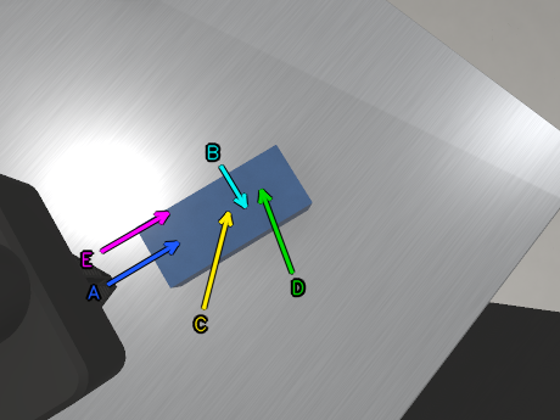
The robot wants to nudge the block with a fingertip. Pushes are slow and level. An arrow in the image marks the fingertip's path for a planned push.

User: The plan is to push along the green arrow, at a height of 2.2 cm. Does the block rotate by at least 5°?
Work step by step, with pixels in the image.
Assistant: The push goes from (291, 272) to (261, 191).
In the image, it goes mostly up.
The center of mass is at (226, 218).
The push's line passes right of the center of mass.
Pushing up, right of the center of mass, turns it counterclockwise.
Answer: Yes
